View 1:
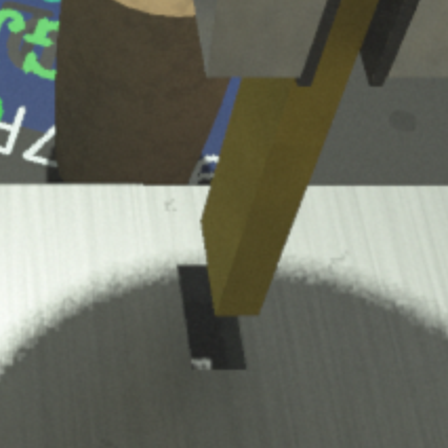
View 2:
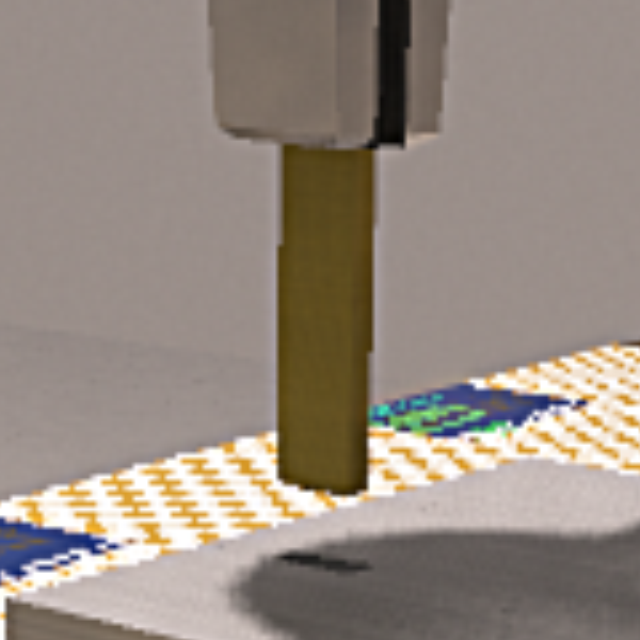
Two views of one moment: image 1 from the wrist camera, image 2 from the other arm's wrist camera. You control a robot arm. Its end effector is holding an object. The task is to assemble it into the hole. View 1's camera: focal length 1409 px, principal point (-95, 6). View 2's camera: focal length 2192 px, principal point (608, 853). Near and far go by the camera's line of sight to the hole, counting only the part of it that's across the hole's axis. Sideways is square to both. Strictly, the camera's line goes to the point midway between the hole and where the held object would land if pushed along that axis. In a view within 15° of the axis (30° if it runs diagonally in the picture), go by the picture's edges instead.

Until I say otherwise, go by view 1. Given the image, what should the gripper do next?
It's lined up and straight, so guide it straight in.

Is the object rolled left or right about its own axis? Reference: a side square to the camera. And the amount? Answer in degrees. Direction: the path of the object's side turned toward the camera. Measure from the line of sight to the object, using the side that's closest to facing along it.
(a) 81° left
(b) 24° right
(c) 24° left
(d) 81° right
b

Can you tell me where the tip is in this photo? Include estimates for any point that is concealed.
(227, 270)

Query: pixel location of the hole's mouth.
(211, 315)

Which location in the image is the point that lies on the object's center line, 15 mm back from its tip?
(257, 179)

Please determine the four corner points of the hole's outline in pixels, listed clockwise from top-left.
(178, 265), (229, 265), (246, 368), (193, 368)

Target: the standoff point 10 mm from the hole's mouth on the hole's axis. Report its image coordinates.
(229, 262)

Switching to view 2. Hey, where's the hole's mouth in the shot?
(322, 561)

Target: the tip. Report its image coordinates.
(322, 490)

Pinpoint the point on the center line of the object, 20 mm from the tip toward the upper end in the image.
(325, 312)

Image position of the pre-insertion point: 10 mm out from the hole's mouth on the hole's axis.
(323, 475)

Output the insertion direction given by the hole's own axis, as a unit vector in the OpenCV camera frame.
[-0.06, 0.93, 0.36]

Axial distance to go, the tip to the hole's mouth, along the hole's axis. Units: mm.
8.3 mm

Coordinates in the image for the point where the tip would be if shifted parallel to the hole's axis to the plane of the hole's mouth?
(321, 561)

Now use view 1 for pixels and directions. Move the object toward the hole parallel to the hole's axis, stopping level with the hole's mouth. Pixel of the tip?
(212, 314)
